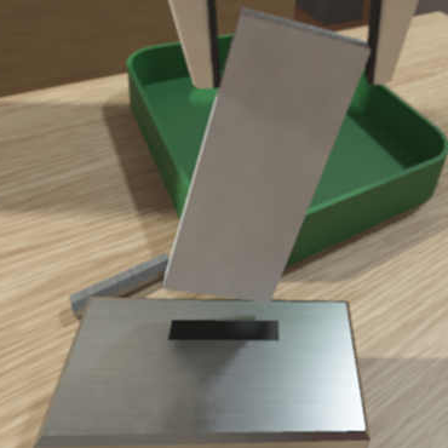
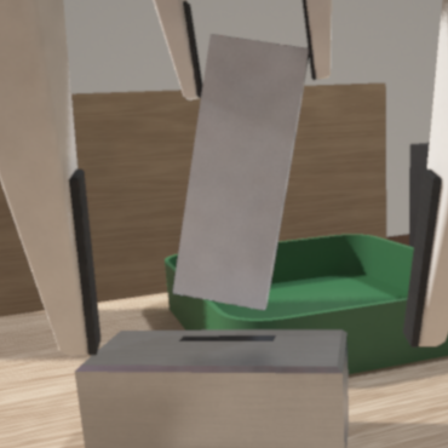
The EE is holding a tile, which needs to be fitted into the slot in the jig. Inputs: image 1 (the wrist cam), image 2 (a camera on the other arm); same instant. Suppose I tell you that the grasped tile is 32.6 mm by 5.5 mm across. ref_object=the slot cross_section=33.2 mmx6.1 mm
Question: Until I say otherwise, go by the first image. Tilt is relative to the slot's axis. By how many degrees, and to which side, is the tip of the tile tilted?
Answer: 11.9° to the left
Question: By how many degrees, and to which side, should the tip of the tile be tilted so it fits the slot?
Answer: 11.9° to the right
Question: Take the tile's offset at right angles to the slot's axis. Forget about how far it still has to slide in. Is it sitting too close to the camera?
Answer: No
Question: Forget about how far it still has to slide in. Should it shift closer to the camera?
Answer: Yes
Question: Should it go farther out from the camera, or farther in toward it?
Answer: Farther in toward the camera, 5.3 mm.
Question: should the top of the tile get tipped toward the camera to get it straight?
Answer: yes
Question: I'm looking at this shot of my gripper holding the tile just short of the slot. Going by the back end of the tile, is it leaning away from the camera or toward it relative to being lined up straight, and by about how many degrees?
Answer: Away from the camera, 6.5°
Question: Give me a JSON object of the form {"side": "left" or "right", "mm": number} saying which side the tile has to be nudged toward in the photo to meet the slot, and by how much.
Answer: {"side": "right", "mm": 2.7}
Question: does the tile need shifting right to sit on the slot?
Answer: yes
